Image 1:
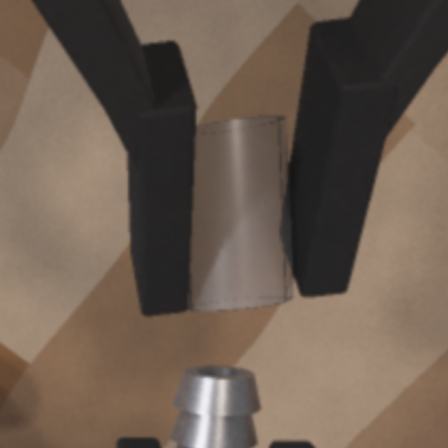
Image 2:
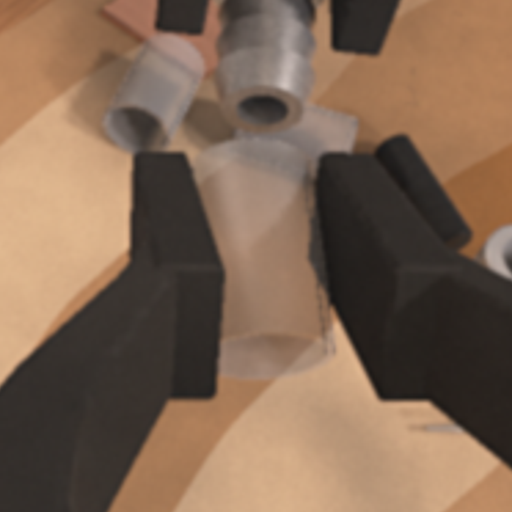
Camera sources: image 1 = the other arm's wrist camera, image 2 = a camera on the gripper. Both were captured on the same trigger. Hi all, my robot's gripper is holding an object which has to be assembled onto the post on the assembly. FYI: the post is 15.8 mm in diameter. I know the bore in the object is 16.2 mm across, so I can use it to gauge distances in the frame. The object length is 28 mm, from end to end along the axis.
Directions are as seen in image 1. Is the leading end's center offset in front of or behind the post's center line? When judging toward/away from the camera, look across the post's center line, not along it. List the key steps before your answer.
Image 1: leading end at (238, 304), post at (219, 372)
Image 2: leading end at (246, 170), post at (262, 110)
Let g be the gap along the axis, d the offset away from image 1's camera, and s the offset to the right in image 1
s ≈ 2.2 mm
In image 1 it looks 11.7 mm out along the axis: 0.98 g + 0.2 d = 11.7
In image 2 it looks 8.8 mm out along the axis: 0.8 g + 0.56 d - 0.2 s = 8.8
Solving: g = 12.1 mm, d = -0.8 mm
Answer: In front
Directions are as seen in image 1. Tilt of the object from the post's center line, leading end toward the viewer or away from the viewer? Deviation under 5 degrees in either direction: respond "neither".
neither
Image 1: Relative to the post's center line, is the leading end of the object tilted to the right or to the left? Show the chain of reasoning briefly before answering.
Leading end at (238, 304)
20 mm back along its center line: (231, 181)
If it were straight, that would be at (248, 180)
The difference has a component of 17.5 px to the left
At about 6.22 px/mm, that's 17.5 / 6.22 = 2.8 mm
Its back end leans asin(2.8 / 20) = 8° that way, so its leading end points to the right
Answer: Right
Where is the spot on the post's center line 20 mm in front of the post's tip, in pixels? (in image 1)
(228, 256)
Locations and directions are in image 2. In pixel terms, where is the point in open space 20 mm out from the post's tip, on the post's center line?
(256, 223)
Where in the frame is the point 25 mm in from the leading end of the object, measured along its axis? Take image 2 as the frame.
(262, 332)
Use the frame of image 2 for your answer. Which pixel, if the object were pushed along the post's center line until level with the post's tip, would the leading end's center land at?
(250, 103)
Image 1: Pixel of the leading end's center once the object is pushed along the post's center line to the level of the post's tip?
(232, 374)
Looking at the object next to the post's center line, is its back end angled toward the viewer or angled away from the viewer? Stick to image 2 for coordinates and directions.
Away
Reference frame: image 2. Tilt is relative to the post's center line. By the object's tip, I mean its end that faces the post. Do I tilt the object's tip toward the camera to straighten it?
No.
